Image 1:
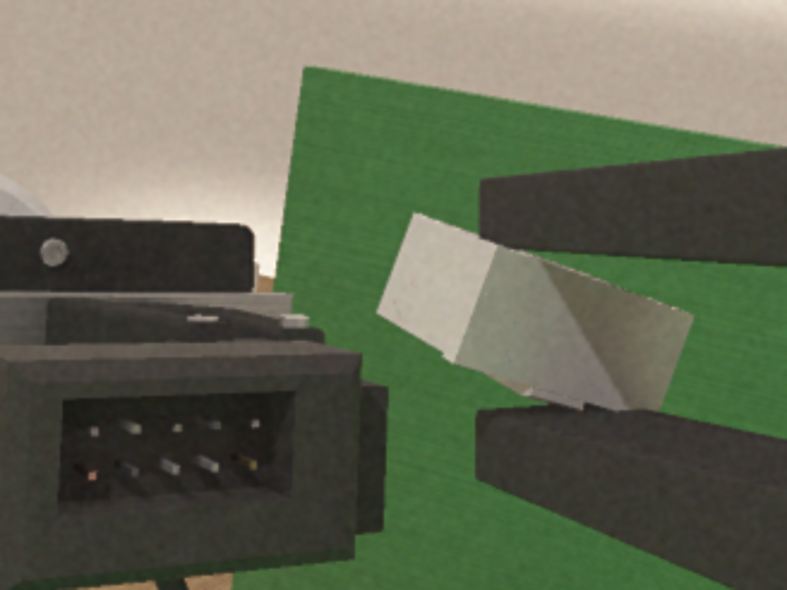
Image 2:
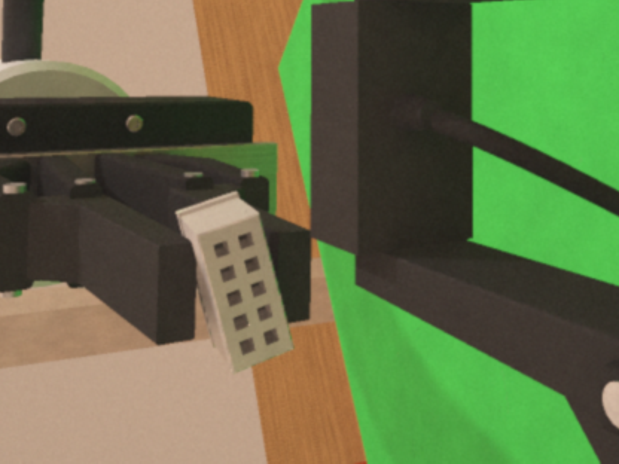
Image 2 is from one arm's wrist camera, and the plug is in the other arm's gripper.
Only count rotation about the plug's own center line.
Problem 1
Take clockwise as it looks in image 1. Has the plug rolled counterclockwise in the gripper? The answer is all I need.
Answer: no
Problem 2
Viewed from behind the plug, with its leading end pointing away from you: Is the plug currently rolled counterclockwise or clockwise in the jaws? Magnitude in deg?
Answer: clockwise, 16.3 degrees
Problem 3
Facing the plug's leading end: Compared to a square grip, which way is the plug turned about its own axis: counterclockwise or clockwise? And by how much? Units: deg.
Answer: counterclockwise, 16.3 degrees
